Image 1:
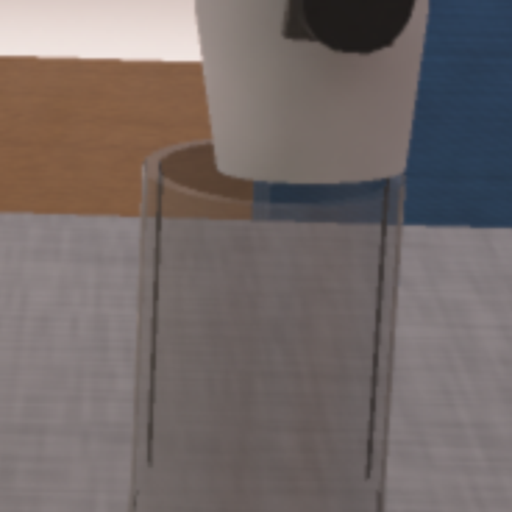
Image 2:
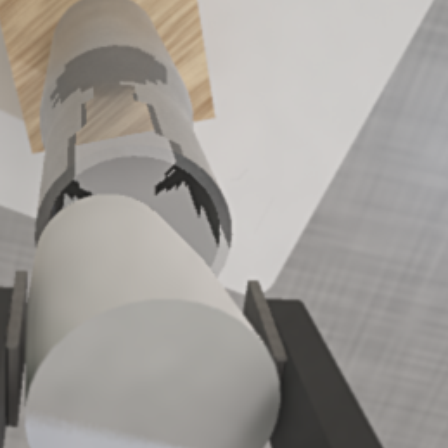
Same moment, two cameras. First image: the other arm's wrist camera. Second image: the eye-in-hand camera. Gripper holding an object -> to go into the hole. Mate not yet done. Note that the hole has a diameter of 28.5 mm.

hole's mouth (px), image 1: [273, 170]
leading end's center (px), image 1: [310, 168]
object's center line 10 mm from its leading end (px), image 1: [311, 86]
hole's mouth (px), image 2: [132, 237]
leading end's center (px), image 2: [104, 258]
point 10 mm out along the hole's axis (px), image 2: [137, 266]
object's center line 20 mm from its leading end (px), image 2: [125, 325]
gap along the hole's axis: 1.5 mm
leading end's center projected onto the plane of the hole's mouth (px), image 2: [104, 254]
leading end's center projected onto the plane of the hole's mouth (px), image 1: [310, 180]
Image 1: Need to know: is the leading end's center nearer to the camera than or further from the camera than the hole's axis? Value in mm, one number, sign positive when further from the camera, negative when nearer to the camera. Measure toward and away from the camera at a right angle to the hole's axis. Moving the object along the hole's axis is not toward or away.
-3.4
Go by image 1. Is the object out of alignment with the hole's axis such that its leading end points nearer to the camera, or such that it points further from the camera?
nearer
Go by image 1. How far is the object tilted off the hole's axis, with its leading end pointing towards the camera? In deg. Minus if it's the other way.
6
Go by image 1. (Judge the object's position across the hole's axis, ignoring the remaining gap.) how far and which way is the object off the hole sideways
4.5 mm right
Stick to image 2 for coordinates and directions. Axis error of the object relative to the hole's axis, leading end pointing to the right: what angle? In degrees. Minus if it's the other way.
-7
